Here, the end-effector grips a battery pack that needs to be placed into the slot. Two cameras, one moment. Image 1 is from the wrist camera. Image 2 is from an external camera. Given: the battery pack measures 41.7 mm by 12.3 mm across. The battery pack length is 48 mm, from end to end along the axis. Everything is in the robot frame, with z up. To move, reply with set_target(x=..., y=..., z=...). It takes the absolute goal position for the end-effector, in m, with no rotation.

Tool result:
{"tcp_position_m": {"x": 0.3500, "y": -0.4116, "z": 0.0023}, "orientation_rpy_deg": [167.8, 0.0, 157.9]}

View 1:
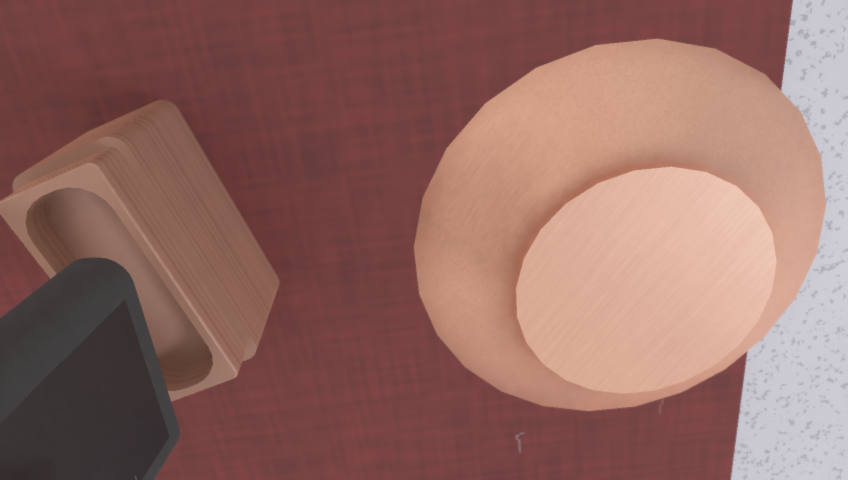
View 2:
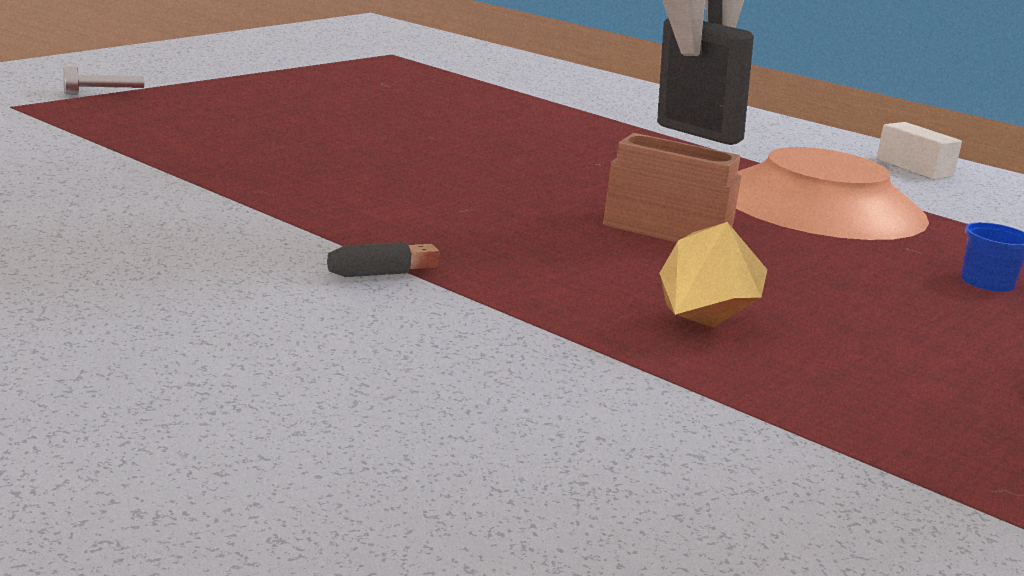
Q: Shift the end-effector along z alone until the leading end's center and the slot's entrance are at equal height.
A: set_target(x=0.3500, y=-0.4116, z=-0.0065)
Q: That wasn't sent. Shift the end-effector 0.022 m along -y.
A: set_target(x=0.3500, y=-0.4336, z=0.0023)
